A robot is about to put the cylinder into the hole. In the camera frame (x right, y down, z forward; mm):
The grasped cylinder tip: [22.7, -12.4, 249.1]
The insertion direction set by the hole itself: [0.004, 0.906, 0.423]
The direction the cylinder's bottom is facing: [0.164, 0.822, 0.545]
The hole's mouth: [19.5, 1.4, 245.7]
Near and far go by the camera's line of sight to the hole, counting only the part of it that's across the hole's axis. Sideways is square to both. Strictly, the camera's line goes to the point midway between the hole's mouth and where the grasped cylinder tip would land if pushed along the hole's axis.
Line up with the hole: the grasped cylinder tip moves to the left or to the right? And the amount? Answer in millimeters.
2 mm left

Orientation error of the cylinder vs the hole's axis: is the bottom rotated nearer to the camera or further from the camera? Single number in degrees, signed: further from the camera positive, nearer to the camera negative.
+9

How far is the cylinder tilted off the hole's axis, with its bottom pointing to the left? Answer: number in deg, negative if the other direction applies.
-8

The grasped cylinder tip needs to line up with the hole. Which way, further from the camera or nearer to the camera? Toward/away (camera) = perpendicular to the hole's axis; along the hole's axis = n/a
nearer
